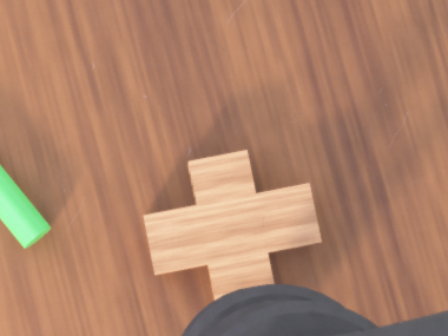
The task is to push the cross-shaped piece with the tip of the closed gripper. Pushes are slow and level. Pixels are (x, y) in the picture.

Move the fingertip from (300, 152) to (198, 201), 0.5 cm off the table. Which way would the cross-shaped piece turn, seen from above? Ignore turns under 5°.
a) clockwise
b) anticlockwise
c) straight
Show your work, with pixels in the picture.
In the picture, it goes mostly left.
The center of mass is at (231, 229).
The push's line passes above the center of mass.
Pushing left, above the center of mass, turns it counterclockwise.
Answer: b
